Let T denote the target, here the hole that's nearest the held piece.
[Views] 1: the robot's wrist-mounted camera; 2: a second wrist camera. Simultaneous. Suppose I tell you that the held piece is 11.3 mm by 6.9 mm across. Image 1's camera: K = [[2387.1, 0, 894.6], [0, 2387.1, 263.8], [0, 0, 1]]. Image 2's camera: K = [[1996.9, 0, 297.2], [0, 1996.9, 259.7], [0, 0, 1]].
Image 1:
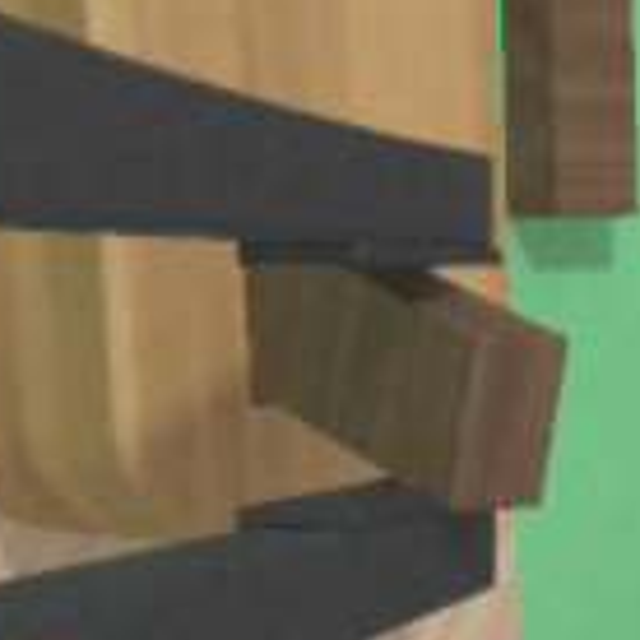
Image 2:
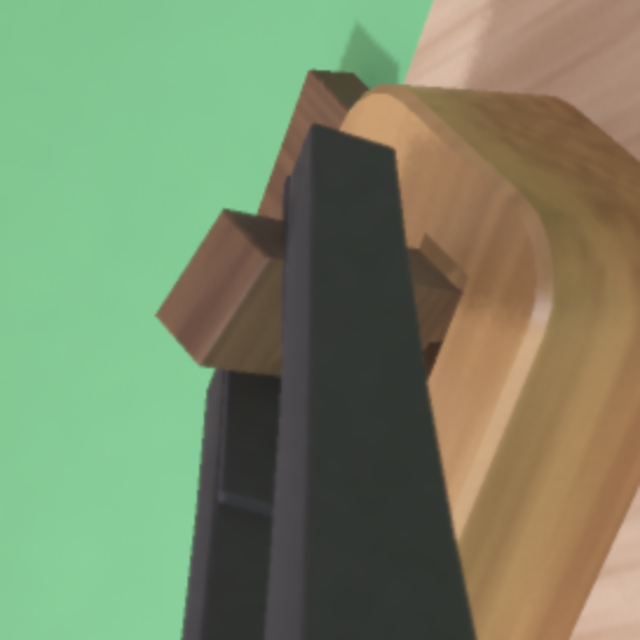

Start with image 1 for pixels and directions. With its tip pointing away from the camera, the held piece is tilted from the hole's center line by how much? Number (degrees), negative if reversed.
10.9
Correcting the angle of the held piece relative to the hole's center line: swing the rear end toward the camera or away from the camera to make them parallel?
away
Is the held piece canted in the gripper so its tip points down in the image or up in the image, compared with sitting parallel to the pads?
up
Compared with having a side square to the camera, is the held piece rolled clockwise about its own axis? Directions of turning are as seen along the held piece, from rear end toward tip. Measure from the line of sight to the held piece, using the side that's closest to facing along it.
no
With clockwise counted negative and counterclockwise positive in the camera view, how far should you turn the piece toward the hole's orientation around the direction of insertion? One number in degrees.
+4.2°
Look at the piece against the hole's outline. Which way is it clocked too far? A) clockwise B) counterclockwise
A
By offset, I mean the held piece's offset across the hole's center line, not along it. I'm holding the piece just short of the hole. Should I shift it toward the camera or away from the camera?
I should shift it away from the camera.
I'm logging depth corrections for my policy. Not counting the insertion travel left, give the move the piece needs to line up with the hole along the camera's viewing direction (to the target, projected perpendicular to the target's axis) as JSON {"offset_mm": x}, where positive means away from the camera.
{"offset_mm": 0.8}
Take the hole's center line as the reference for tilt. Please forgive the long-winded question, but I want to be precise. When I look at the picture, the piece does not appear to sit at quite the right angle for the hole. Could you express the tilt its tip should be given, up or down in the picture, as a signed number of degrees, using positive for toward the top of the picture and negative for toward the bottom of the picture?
-15.2°
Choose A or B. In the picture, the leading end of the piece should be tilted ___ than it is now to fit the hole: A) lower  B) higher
A
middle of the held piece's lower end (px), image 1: (301, 309)
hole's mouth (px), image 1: (290, 316)
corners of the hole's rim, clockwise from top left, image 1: (240, 233), (328, 227), (338, 395), (251, 407)
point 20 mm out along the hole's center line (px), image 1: (484, 315)
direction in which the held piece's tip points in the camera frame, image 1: [-0.65, -0.25, 0.72]
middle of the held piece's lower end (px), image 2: (408, 319)
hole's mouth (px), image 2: (425, 310)
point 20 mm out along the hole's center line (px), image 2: (242, 310)
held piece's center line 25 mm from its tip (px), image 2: (232, 290)
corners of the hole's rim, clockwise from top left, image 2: (425, 232), (469, 276), (425, 389), (383, 342)
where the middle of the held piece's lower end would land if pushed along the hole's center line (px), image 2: (427, 319)
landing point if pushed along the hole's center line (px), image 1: (281, 309)
